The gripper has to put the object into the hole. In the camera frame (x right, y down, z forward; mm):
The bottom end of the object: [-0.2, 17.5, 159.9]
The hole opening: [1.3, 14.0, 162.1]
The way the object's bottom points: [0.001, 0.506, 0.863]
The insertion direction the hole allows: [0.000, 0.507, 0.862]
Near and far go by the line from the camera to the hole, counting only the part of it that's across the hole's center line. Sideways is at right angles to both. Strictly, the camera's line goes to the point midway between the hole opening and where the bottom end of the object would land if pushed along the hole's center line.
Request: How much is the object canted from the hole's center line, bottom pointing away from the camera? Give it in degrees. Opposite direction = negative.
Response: 0
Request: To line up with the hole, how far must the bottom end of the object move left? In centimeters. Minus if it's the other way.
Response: -0.14
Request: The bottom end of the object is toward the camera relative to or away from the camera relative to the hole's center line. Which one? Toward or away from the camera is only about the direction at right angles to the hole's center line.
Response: Toward
